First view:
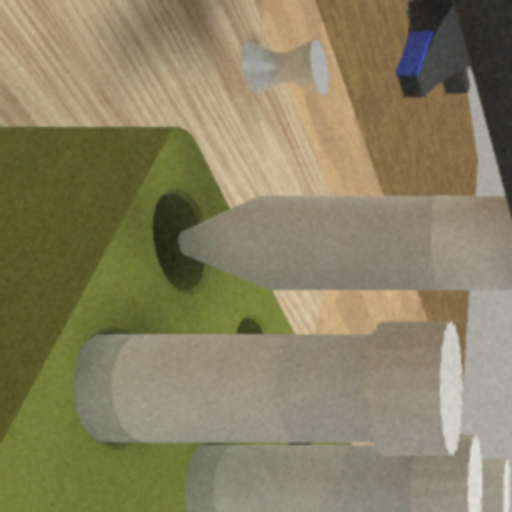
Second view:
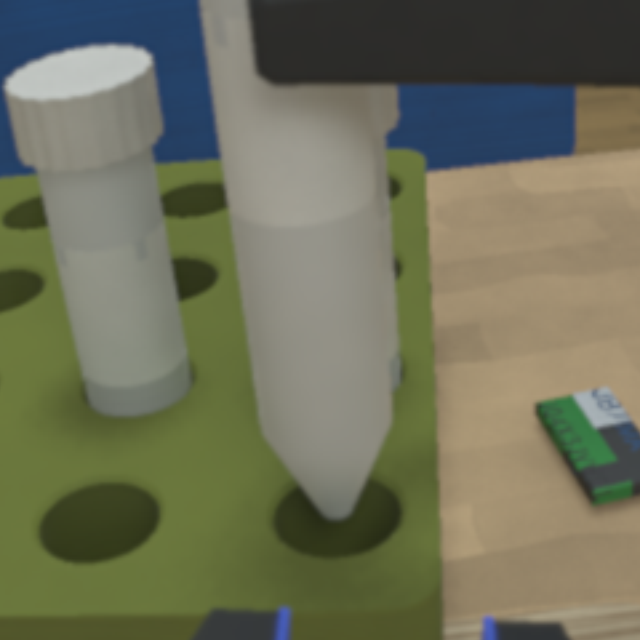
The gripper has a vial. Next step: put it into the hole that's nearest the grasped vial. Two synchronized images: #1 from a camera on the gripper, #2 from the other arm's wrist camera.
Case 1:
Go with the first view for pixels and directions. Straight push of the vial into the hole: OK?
Yes. It's lined up and straight, so push it straight in.
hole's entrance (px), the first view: x=184, y=242
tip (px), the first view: x=185, y=243
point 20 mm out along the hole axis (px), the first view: x=270, y=242
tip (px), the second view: x=336, y=508
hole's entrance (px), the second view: x=337, y=510
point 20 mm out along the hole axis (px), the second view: x=326, y=415
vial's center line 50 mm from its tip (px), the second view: x=307, y=248
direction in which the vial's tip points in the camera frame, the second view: [0.08, 0.80, 0.59]
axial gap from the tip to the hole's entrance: 0.2 mm
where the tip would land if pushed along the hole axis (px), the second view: x=336, y=509
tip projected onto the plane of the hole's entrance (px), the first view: x=184, y=243
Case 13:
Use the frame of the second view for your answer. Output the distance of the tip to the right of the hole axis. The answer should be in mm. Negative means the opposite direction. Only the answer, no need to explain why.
0.0
